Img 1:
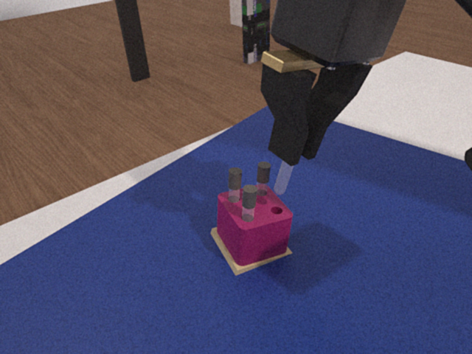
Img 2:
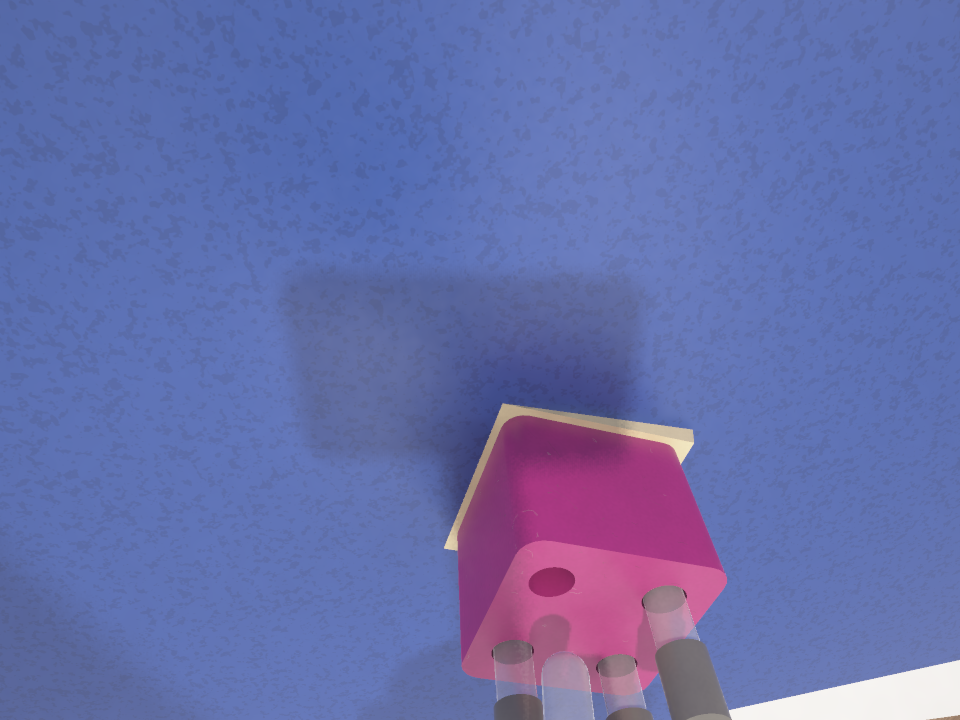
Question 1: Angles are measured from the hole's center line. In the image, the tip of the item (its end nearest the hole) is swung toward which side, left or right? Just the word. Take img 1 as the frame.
left
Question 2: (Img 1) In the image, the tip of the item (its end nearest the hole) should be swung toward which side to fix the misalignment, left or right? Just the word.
right
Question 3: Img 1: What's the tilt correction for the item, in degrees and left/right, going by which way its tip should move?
8° right
